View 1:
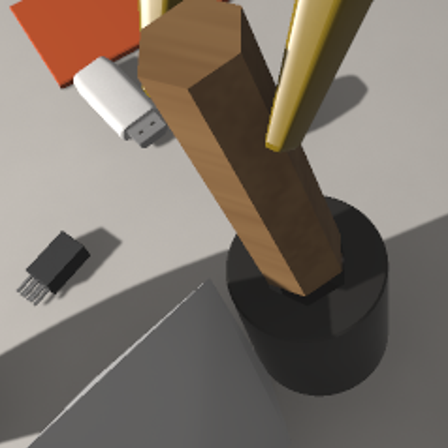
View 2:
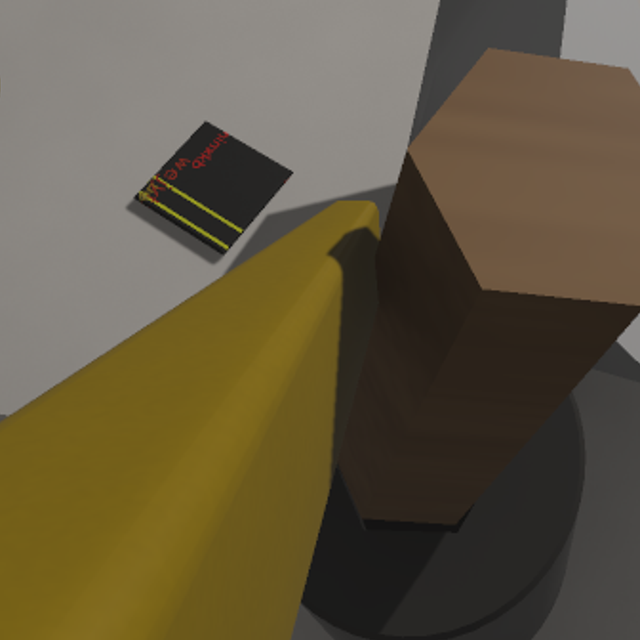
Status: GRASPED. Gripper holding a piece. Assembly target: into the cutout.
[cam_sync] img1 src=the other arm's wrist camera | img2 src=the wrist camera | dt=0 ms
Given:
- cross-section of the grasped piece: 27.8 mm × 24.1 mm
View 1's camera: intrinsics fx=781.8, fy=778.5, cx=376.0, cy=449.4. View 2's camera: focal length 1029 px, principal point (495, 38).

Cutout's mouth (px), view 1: (306, 266)
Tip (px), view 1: (304, 259)
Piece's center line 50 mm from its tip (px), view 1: (247, 151)
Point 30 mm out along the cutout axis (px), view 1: (295, 217)
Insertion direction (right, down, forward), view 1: [0.01, 0.24, 0.97]
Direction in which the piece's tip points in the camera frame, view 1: [0.21, 0.34, 0.92]
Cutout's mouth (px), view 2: (416, 446)
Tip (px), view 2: (414, 436)
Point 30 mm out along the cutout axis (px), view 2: (400, 380)
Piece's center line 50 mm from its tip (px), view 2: (480, 315)
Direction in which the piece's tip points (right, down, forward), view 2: [-0.22, 0.58, 0.78]
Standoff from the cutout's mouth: 5.0 mm
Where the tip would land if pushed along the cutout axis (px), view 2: (416, 446)
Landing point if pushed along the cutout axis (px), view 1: (306, 266)
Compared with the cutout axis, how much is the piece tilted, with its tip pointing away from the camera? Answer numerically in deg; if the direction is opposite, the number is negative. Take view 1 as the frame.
-9
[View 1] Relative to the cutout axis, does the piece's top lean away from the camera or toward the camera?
Away
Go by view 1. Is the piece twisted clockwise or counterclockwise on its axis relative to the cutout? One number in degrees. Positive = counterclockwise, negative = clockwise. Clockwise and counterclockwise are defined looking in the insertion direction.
1
